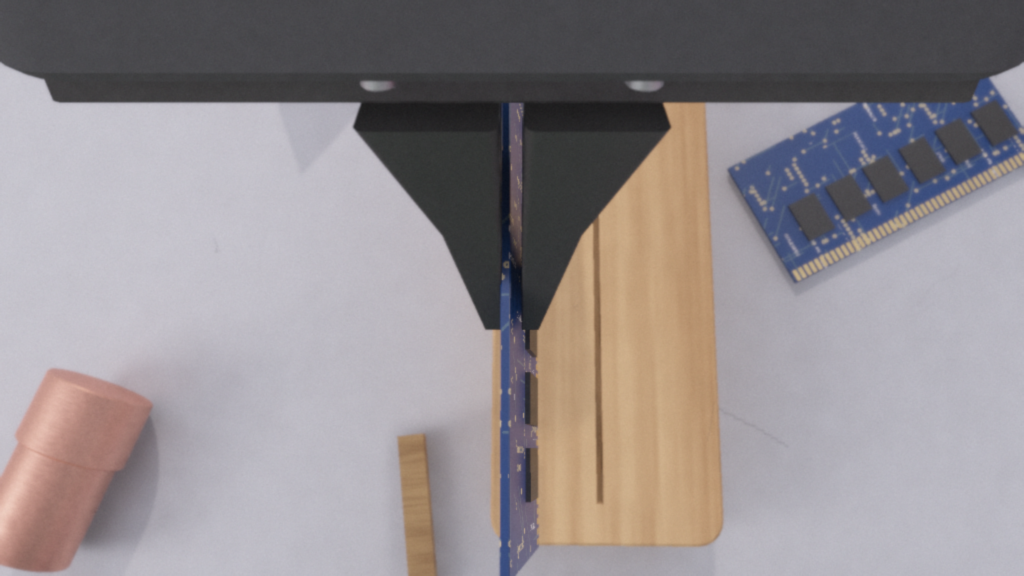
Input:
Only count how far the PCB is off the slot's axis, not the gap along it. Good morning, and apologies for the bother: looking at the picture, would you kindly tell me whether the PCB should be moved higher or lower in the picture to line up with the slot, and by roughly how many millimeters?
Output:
Higher, by 4 mm
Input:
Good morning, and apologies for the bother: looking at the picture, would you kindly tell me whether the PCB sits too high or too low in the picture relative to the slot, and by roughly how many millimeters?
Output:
Too low, by 4 mm
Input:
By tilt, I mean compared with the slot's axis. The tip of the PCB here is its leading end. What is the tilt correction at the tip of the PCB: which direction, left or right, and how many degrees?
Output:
Left, 6.2°
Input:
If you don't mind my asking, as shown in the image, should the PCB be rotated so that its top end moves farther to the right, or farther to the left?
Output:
Its top end should move 6.2° farther to the right.
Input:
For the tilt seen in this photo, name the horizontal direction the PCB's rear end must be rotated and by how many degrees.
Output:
Right, 6.2°
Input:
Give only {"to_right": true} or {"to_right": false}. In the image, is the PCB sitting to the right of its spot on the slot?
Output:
{"to_right": false}
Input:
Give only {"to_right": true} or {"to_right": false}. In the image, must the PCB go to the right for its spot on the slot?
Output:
{"to_right": true}
